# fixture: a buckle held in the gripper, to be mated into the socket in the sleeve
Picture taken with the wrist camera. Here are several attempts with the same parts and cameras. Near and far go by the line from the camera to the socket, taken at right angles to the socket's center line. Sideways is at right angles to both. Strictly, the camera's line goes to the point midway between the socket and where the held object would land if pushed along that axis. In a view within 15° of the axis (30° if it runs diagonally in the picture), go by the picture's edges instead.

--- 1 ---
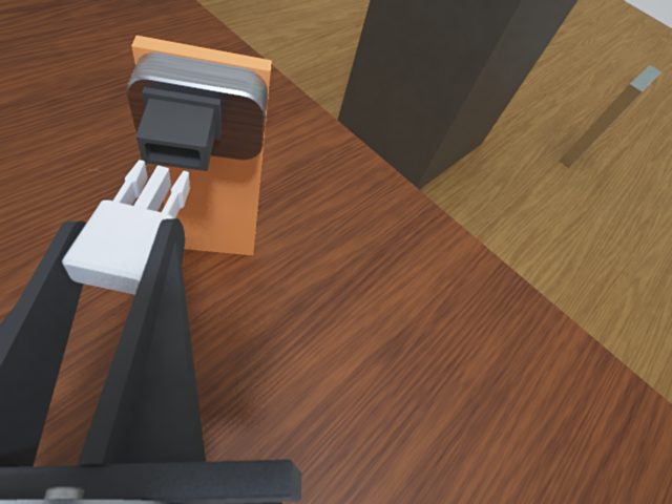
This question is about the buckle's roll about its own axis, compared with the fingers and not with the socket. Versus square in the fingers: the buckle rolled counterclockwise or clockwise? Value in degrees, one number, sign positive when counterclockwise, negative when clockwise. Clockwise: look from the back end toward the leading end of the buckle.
-14
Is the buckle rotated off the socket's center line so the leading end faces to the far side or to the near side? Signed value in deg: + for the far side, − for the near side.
0
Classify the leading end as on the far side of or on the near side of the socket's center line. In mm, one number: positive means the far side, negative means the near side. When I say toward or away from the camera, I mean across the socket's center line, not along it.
-3.0
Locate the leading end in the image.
(165, 174)

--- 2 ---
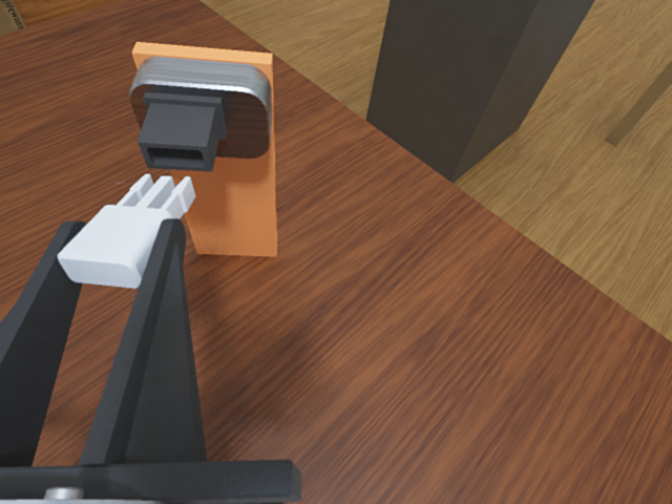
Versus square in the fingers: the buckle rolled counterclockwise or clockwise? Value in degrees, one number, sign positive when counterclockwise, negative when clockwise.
0
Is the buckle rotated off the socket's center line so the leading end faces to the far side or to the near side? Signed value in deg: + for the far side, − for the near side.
9
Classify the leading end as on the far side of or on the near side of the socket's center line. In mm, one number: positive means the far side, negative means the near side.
1.7
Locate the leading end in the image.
(170, 185)

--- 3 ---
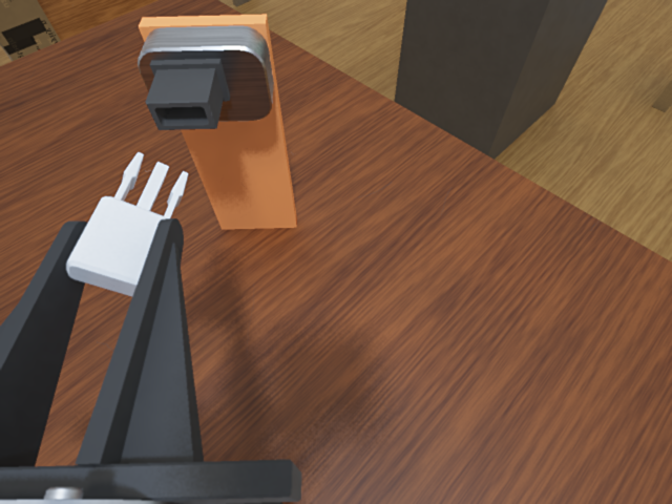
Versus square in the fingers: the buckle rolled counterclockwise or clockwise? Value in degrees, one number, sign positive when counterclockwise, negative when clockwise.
-31
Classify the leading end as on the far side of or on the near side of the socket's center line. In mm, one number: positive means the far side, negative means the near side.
-2.8
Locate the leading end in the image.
(161, 170)

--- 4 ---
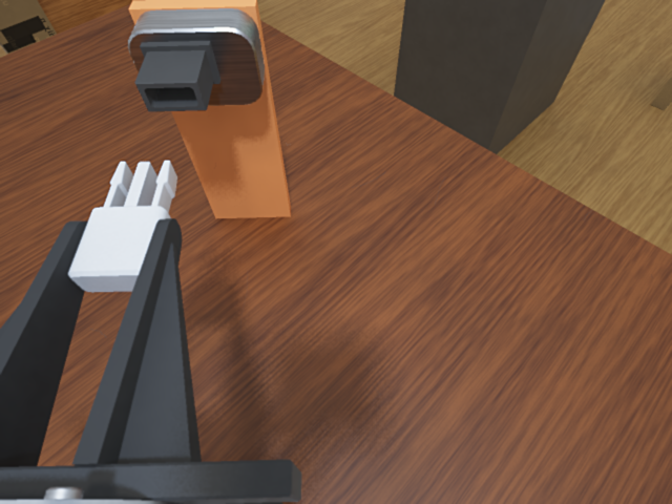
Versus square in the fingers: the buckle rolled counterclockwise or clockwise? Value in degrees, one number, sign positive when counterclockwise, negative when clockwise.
0
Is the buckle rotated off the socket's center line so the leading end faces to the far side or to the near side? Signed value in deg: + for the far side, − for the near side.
0
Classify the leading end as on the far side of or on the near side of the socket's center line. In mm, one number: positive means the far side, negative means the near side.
0.0
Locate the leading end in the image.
(149, 169)

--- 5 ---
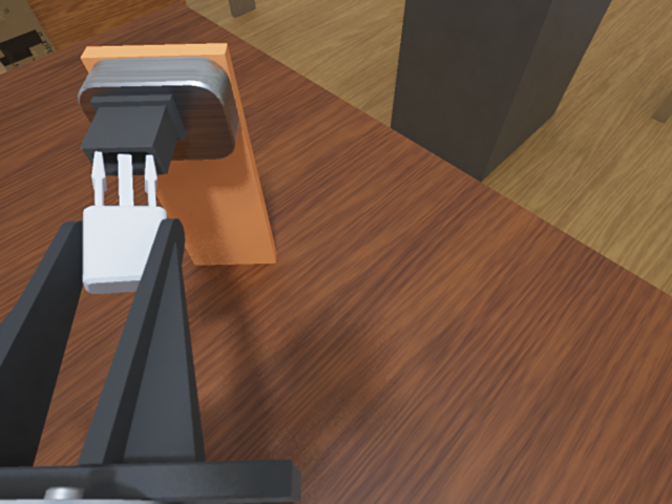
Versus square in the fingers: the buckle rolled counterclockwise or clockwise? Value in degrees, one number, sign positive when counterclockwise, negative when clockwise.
-24
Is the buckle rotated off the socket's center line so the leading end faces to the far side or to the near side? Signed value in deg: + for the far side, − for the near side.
-3
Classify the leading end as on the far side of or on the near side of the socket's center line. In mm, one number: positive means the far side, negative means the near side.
-3.3
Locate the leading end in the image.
(125, 161)

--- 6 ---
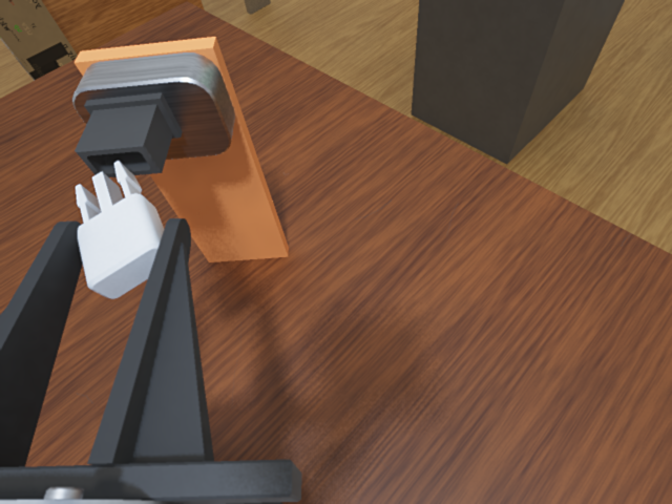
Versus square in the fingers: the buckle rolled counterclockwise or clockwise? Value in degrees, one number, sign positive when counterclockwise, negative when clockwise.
16
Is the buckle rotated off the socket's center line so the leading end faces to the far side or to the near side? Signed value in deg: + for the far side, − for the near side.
21
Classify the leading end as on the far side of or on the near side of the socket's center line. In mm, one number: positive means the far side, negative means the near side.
4.6
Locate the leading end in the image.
(105, 181)

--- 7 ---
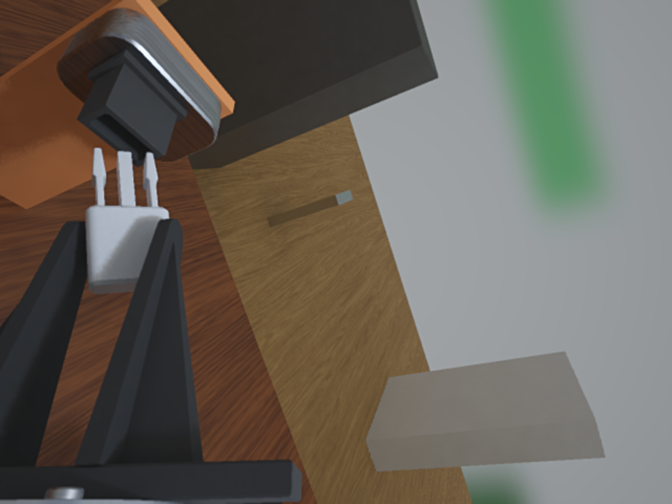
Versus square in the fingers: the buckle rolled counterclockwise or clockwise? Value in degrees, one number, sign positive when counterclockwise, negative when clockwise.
-31
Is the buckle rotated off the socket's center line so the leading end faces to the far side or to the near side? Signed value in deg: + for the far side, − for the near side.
-6
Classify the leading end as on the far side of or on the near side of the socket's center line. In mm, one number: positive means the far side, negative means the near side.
1.4
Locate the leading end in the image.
(123, 157)

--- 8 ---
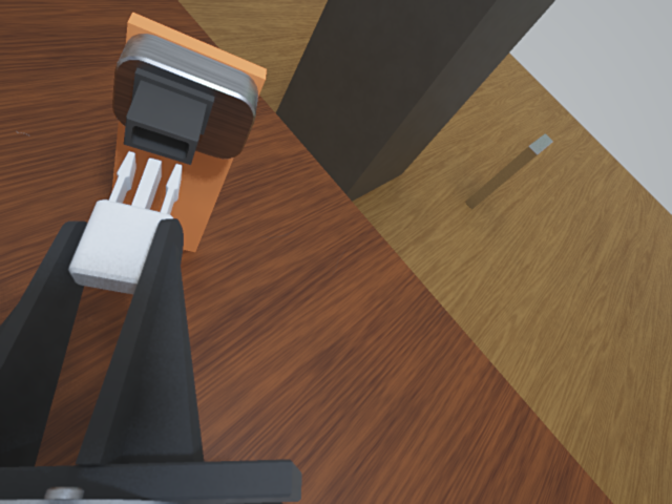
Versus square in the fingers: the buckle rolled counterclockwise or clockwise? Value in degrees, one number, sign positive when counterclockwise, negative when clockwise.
-21
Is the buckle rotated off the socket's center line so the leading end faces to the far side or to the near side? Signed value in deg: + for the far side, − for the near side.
-7
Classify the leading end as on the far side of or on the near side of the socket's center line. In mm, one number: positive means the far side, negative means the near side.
-2.0
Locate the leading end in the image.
(155, 166)
